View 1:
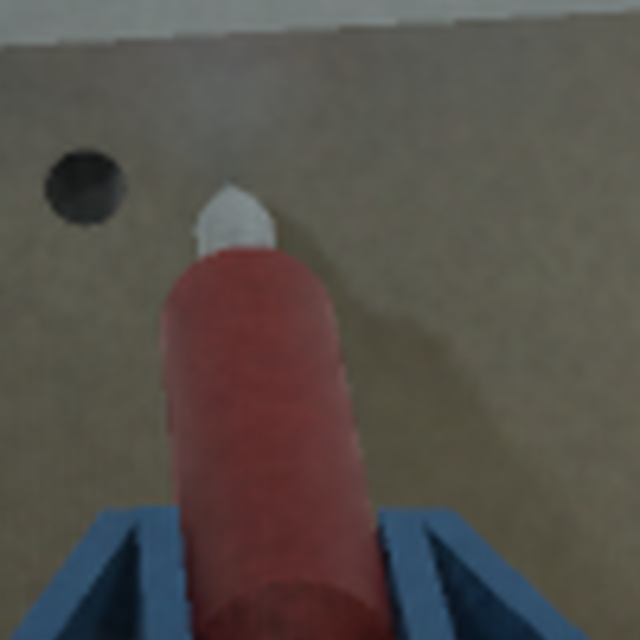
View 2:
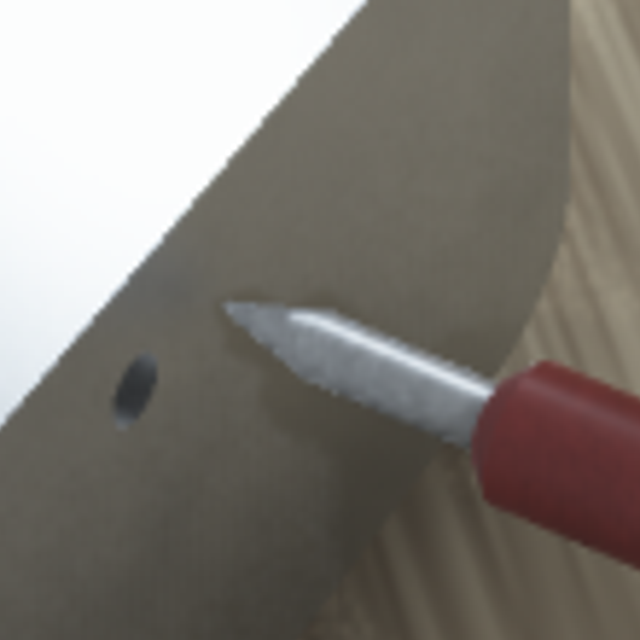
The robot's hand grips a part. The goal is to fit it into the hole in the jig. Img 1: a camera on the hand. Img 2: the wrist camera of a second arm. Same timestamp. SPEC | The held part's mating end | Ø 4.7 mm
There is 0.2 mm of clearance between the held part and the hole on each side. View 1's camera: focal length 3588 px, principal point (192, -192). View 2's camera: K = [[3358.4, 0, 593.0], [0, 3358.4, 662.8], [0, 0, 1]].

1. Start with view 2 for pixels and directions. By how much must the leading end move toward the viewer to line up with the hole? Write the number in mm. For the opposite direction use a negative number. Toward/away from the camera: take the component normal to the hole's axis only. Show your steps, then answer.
View 2: leading end at (226, 306), hole at (135, 390)
View 1: leading end at (228, 188), hole at (85, 187)
Let g be the gap along the axis, d the offset away from view 2's camera, and s the offset downward in view 2
s ≈ -7.3 mm
In view 2 it looks 3.2 mm out along the axis: 0.9 g + 0.43 d + 0.01 s = 3.2
In view 1 it looks 9.0 mm across the axis (right is positive): 0.59 d - 0.8 s = 9.0
Solving: g = 1.1 mm, d = 5.4 mm
Answer: 5.4
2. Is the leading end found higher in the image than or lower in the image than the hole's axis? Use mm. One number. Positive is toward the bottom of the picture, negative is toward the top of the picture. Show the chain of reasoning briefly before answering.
Leading end at (226, 306), hole at (135, 390)
Gap along the axis ≈ 1.1 mm
Pushed straight in, it lands at (212, 299)
Its miss has a component of 113.4 px toward the top of the picture
Scale that way ≈ 15.54 px/mm
Offset = 113.4 / 15.54 = 7.3 mm
Answer: -7.3
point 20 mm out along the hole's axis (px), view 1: (89, 311)
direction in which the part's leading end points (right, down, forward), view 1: [-0.04, -0.26, 0.97]
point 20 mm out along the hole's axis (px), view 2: (405, 509)
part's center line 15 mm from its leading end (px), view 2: (424, 391)
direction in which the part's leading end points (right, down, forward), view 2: [-0.88, -0.39, 0.28]
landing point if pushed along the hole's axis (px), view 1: (228, 182)
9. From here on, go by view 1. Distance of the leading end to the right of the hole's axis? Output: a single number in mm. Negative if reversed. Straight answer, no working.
9.0
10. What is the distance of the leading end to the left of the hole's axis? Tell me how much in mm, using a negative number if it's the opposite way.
-9.0
